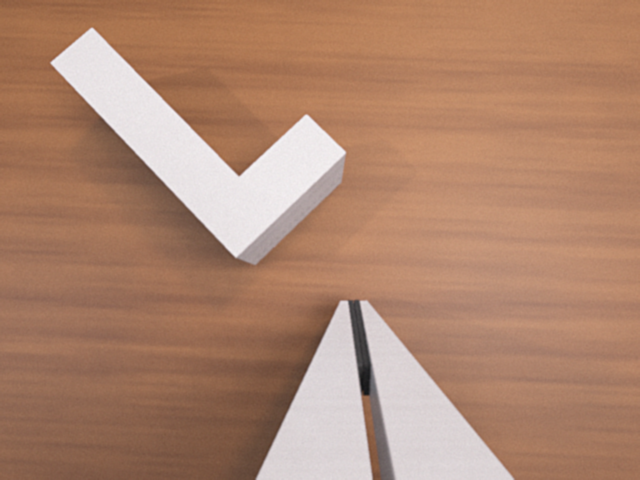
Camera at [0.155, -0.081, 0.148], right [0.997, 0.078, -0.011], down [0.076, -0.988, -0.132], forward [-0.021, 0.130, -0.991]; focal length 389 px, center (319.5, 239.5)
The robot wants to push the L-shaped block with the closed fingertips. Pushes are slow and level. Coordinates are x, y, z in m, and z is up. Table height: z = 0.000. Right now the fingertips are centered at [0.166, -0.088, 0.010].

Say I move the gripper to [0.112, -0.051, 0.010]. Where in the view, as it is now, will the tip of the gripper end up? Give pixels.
[213, 199]

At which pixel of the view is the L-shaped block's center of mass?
[208, 161]

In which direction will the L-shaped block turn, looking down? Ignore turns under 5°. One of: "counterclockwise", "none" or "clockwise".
clockwise
